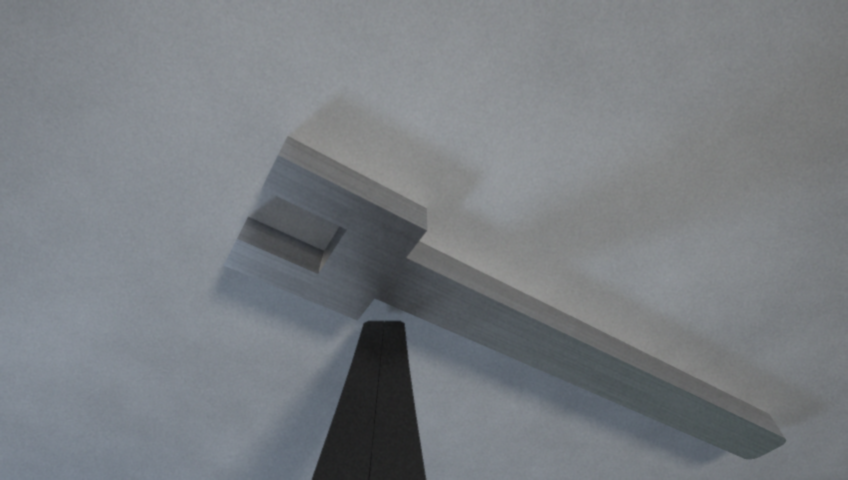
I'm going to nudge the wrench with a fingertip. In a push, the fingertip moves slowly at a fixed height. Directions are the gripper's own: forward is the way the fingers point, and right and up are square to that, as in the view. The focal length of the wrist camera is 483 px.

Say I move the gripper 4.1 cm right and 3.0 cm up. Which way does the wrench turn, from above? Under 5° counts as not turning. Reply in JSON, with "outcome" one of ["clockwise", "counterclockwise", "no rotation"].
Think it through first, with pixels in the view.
The push goes from (384, 325) to (533, 247).
In the view, it goes mostly right.
The center of mass is at (540, 336).
The push's line passes above the center of mass.
Pushing right, above the center of mass, turns it clockwise.
Answer: {"outcome": "clockwise"}

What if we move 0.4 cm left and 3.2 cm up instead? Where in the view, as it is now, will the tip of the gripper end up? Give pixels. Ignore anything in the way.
(365, 242)

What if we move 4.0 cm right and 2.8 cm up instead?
(529, 254)
